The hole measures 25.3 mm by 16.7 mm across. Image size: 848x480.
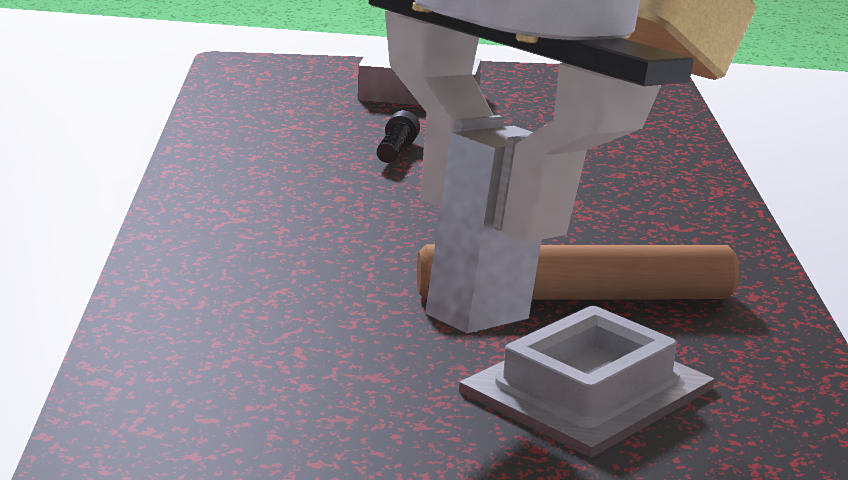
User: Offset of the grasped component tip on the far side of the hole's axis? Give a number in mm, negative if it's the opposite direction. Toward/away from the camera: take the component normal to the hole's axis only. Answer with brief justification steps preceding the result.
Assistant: Leading end at [477, 316], hole at [591, 343]
Gap along the axis ≈ 9.5 mm
Pushed straight in, it lands at [475, 348]
Its miss has a component of 15.5 px toward the camera
Scale that way ≈ 1.73 px/mm
Offset = 15.5 / 1.73 = 9.0 mm
Answer: -9.0

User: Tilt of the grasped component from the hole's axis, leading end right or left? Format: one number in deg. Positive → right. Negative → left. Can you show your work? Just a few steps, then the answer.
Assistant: Leading end at [477, 316]
30 mm back along its center line: [494, 206]
If it were straight, that would be at [483, 209]
The difference has a component of 9.5 px right
At about 3.96 px/mm, that's 9.5 / 3.96 = 2.4 mm
Its upper end leans asin(2.4 / 30) = 5° that way, so its leading end points left
Answer: -5

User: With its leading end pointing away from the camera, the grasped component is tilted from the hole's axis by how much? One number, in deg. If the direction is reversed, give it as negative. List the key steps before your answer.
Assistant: If it were straight, the grasped component would be seen about 64° from end-on
It's seen about 70° from end-on
Its upper end leans 70 - 64 = 6° away from the camera, so its leading end points toward the camera
Answer: -6

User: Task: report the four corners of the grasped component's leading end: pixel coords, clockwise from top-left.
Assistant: [425, 313], [486, 300], [528, 318], [467, 333]

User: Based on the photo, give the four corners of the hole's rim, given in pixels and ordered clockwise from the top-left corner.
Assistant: [537, 346], [596, 318], [645, 339], [586, 369]

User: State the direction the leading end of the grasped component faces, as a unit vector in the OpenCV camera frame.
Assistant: [-0.13, 0.95, 0.30]

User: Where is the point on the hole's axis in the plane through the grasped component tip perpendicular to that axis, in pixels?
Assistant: [594, 311]
